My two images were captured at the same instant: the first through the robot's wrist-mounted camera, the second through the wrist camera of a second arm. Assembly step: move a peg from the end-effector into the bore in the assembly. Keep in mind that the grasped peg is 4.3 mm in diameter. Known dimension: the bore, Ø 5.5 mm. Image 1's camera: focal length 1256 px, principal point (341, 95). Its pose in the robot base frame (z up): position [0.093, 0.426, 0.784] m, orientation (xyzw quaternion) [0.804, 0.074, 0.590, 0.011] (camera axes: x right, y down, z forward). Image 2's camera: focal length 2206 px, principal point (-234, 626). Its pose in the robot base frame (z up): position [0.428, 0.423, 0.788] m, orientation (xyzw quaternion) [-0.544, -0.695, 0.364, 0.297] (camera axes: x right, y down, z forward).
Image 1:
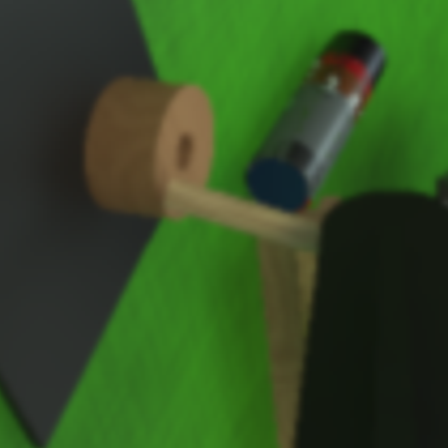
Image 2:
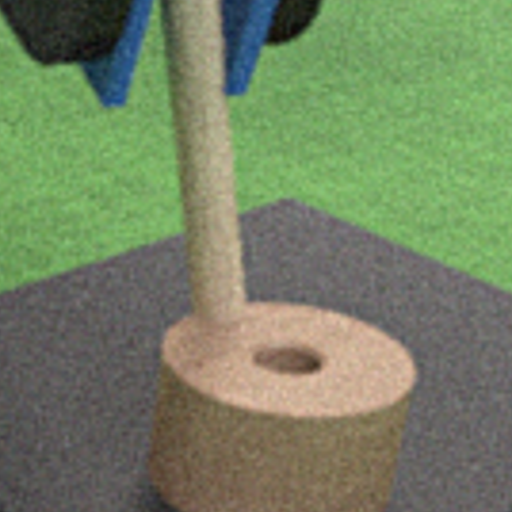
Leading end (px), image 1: (168, 192)
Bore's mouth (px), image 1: (186, 152)
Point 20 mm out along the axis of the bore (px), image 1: (314, 168)
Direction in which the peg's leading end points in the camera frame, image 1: [-0.95, -0.30, -0.02]
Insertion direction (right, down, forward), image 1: [-0.95, -0.11, 0.30]
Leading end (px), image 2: (218, 305)
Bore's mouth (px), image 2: (287, 357)
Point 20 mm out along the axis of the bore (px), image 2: (327, 119)
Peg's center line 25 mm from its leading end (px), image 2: (195, 61)
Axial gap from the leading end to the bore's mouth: 0.9 mm
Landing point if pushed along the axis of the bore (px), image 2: (217, 315)
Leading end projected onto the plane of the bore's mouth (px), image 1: (162, 191)
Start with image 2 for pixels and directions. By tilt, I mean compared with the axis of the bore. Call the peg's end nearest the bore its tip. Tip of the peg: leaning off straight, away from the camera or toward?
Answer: Away
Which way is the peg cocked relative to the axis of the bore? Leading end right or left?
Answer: Right
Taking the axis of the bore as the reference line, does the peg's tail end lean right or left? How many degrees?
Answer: Left, 9°
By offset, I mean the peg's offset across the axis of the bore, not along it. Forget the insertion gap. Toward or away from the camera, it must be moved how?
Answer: Toward the camera
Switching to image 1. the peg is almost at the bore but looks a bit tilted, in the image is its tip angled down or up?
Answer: its tip is angled up.
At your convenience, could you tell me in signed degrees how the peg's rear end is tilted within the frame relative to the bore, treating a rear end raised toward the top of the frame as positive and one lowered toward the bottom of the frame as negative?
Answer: -10°
